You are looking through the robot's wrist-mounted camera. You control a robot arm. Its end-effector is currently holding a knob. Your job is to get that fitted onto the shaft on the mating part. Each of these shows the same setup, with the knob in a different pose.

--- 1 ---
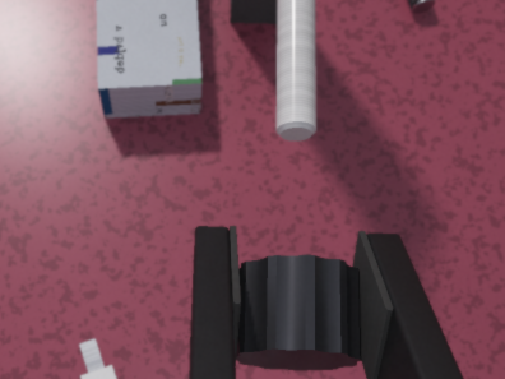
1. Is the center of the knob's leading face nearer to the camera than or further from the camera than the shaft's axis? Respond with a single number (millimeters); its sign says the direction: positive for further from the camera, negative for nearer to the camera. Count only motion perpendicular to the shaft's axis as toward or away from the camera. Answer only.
0.1
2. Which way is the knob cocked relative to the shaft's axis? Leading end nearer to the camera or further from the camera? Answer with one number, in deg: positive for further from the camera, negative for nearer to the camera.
0
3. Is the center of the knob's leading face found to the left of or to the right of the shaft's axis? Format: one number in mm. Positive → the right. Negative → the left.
0.0
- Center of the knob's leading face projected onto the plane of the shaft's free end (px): x=295, y=134
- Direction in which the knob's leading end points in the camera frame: [0.06, -0.96, 0.28]

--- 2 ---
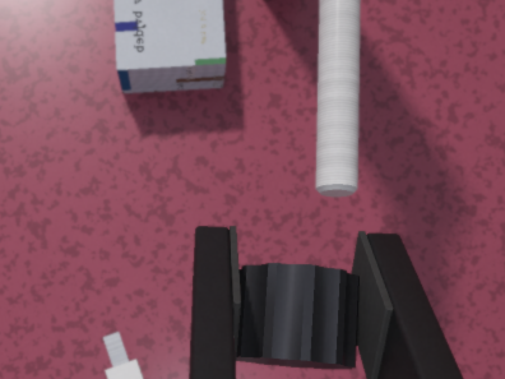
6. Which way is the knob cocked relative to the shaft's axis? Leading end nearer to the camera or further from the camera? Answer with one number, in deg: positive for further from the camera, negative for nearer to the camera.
3
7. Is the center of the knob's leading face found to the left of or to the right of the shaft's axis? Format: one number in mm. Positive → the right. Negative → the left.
-6.5
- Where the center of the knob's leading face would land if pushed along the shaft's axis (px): x=298, y=191
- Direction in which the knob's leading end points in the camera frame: [0.09, -0.98, 0.17]

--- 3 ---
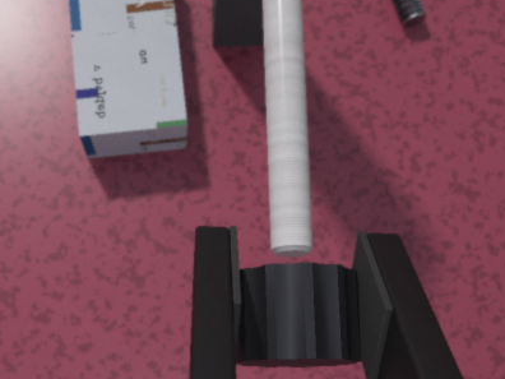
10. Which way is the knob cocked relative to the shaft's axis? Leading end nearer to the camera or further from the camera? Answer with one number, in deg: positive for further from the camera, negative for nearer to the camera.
0
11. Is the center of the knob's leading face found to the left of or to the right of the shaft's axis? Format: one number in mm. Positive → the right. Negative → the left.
0.0
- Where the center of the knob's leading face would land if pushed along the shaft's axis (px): x=292, y=253
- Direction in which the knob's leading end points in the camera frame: [0.00, -0.98, 0.20]

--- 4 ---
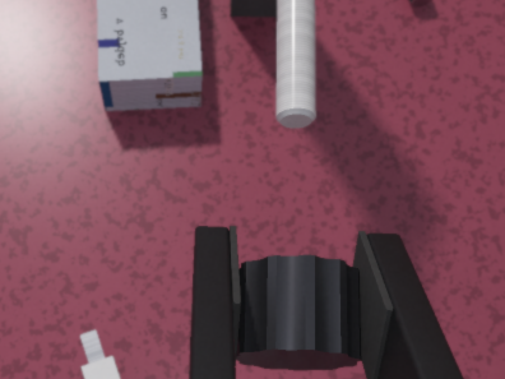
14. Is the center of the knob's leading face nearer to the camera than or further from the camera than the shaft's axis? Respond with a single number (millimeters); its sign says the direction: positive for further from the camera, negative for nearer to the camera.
0.0
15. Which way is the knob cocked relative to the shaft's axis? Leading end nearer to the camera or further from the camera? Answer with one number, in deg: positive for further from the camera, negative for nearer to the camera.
0
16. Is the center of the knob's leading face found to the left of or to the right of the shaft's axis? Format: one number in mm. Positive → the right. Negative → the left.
0.0
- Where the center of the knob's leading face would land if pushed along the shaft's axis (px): x=295, y=121
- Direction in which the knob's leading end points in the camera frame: [0.06, -0.96, 0.28]

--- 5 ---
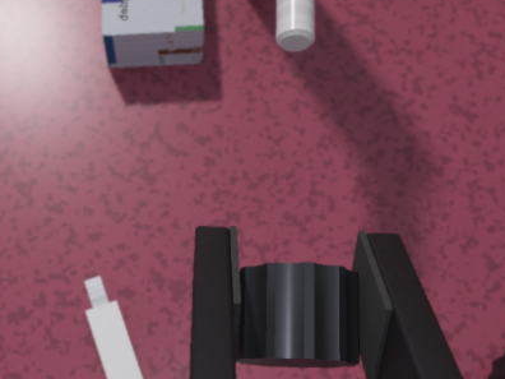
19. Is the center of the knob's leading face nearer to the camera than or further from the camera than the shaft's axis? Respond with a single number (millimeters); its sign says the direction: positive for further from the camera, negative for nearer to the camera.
-0.1
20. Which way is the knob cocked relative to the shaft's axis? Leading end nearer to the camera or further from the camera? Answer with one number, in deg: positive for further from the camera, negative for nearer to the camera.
-5
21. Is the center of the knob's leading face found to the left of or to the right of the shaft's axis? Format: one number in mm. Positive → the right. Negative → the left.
0.0
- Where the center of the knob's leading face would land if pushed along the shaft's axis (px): x=295, y=43
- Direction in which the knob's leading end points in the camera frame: [0.04, -0.98, 0.19]

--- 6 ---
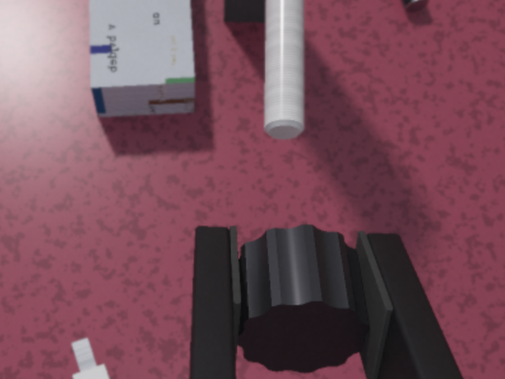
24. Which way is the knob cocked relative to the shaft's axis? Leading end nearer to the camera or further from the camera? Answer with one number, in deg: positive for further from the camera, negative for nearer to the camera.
22
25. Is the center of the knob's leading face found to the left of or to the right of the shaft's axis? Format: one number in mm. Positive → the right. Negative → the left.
1.9
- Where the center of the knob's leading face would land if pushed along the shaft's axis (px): x=294, y=132
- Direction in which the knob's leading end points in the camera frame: [0.04, -0.78, 0.62]

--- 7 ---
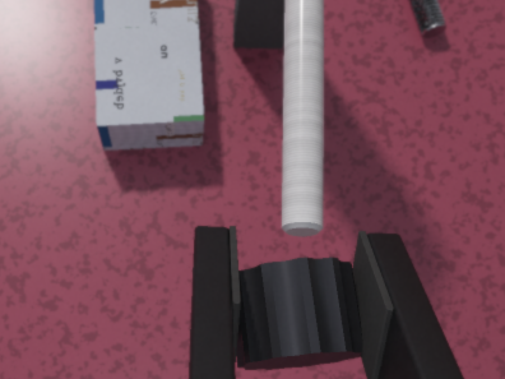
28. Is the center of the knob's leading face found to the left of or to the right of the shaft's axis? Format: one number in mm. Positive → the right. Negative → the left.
-2.2
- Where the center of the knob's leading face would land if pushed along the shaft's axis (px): x=289, y=231
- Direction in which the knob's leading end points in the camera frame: [-0.09, -0.97, 0.24]

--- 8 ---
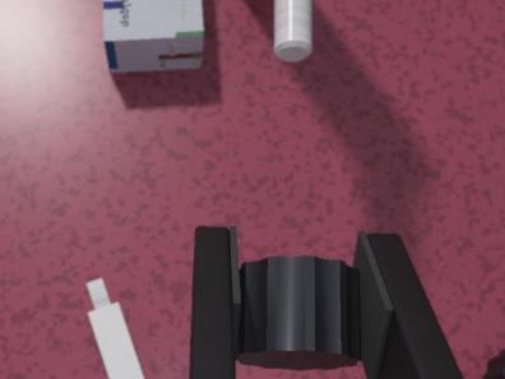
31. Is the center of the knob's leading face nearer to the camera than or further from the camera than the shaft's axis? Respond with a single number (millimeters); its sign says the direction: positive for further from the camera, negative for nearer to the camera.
-4.4
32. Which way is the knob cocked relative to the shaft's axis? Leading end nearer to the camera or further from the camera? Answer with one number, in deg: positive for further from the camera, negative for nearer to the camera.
0
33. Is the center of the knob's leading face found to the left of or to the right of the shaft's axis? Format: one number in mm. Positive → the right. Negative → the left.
0.5
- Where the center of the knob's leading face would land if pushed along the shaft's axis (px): x=295, y=41
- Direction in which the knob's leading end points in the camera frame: [0.05, -0.96, 0.27]
